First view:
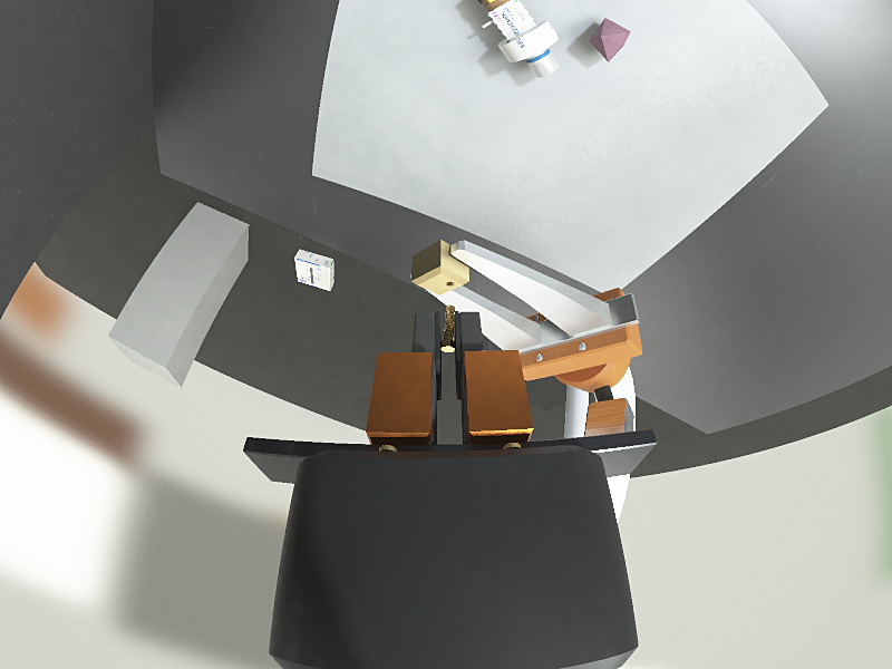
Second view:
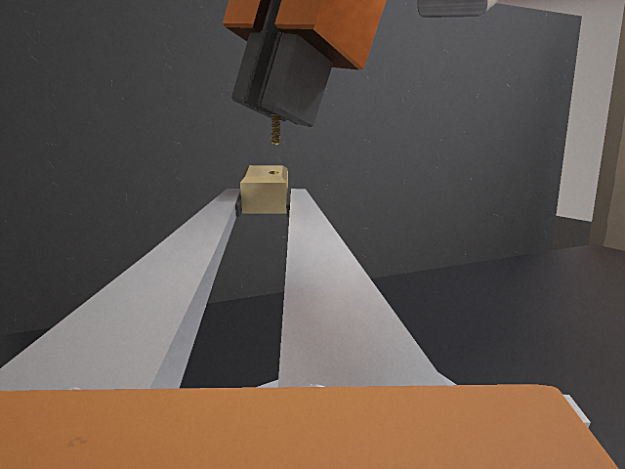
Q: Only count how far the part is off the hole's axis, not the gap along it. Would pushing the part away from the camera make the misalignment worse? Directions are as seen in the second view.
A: Yes
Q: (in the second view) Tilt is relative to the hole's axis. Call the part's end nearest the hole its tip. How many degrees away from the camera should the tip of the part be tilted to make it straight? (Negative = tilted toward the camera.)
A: 8°
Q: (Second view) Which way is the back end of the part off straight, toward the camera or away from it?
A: Away from the camera, by 8°.
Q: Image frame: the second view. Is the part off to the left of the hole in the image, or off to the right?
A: It's off to the right.
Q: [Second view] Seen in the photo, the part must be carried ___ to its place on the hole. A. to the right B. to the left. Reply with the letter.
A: B
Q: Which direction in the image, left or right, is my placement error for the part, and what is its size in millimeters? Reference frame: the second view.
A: Right, 1.1 mm
